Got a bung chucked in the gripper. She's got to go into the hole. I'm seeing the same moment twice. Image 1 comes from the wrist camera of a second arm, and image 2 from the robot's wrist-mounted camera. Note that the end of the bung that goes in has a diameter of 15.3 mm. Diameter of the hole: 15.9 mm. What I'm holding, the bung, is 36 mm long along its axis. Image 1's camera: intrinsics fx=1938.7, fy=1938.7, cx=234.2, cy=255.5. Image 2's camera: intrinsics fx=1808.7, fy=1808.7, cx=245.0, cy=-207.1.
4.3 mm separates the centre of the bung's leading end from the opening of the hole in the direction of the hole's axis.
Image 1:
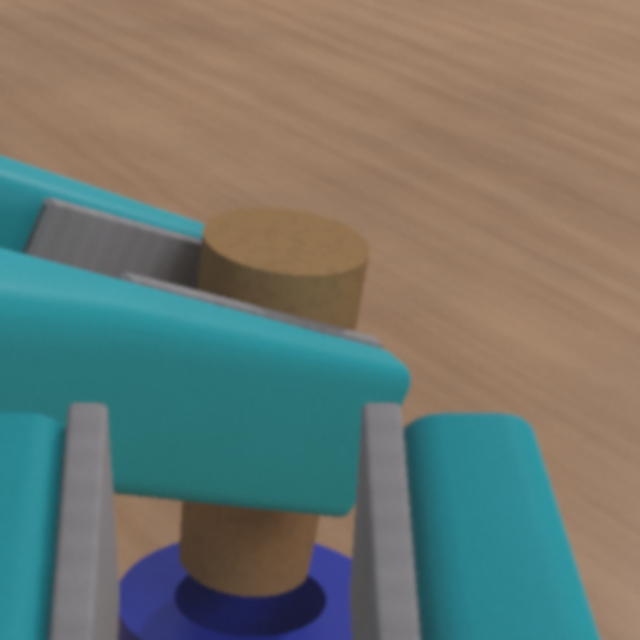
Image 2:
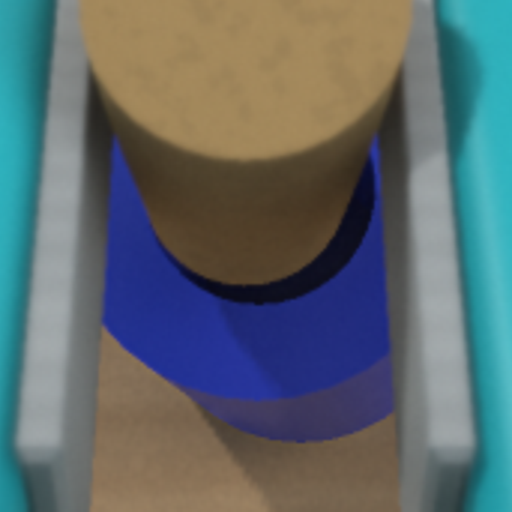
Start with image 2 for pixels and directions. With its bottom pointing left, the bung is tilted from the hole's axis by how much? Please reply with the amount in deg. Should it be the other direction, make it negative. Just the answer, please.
+6

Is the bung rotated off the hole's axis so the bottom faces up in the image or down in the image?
down

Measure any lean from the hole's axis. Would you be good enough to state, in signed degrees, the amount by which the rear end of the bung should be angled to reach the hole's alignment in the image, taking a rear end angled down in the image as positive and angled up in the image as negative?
+3°
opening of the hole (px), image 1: (250, 597)
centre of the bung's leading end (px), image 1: (244, 559)
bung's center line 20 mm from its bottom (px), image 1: (266, 388)
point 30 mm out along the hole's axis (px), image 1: (258, 329)
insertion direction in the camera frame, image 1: [-0.02, 0.94, 0.34]
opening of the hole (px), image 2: (259, 185)
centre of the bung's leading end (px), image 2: (245, 181)
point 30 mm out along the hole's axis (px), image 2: (210, 74)
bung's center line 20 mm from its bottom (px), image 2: (245, 92)
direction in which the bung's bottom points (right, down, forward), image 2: [0.00, 0.44, 0.90]
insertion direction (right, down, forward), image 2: [0.10, 0.40, 0.91]
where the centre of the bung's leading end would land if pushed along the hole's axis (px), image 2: (251, 193)
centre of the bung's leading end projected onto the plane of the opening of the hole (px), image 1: (243, 595)
